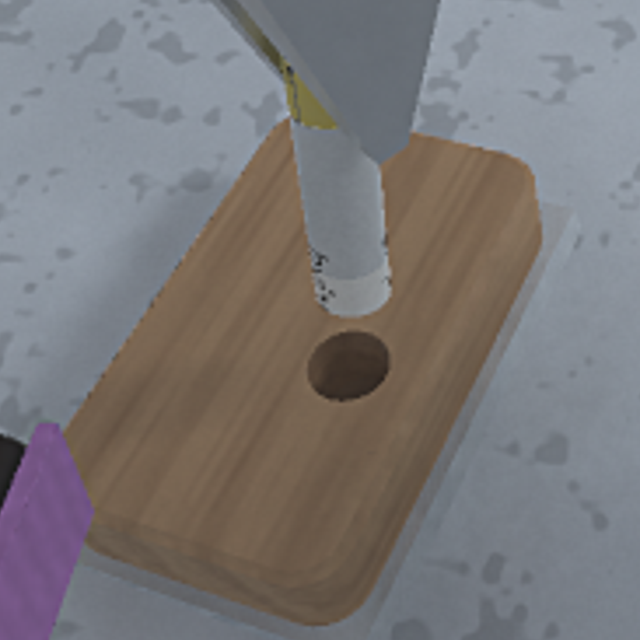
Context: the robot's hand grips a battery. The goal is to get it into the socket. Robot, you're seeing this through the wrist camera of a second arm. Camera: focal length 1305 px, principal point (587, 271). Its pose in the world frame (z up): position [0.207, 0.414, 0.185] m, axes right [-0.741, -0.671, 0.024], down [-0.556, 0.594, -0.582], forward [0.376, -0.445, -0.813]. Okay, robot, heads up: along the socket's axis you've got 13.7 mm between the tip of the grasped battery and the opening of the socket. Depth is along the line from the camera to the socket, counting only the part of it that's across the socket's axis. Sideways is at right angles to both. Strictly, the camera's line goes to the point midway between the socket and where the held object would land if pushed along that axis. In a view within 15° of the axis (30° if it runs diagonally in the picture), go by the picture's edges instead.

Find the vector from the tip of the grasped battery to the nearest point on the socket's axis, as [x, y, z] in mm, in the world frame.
[0.3, 4.6, -0.2]

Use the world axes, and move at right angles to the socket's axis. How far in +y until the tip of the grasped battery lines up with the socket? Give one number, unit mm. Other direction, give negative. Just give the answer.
5

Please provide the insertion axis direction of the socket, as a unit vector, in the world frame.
[-0.09, -0.03, -1.00]

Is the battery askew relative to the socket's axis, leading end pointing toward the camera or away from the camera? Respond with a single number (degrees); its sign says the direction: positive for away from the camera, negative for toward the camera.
-6

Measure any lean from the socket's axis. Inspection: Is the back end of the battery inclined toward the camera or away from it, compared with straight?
The back end is inclined 6° away from the camera.
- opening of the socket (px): (348, 365)
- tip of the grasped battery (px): (353, 292)
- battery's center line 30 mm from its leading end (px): (333, 122)
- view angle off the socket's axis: 36°
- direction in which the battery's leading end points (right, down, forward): [-0.04, 0.72, 0.69]
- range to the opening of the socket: 19.8 cm
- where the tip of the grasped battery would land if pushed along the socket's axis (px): (372, 346)
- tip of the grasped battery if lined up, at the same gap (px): (328, 311)
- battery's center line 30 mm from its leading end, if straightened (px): (303, 148)
